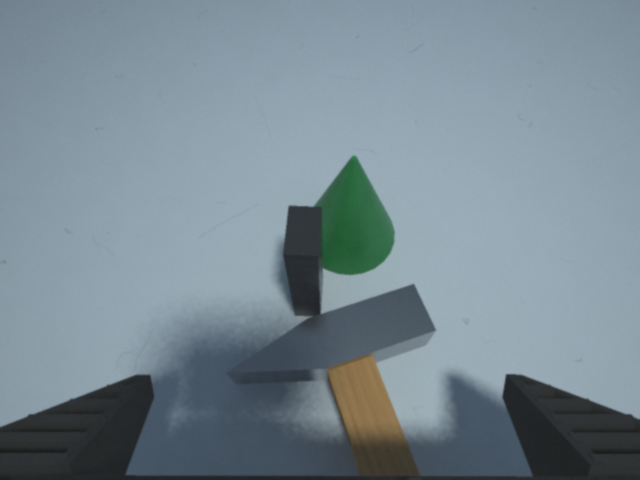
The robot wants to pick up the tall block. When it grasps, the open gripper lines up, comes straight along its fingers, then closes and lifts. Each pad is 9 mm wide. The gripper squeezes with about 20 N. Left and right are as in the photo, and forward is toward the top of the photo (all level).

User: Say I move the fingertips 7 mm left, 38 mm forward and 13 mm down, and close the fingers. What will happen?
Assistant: The fingers miss it, and close on air.
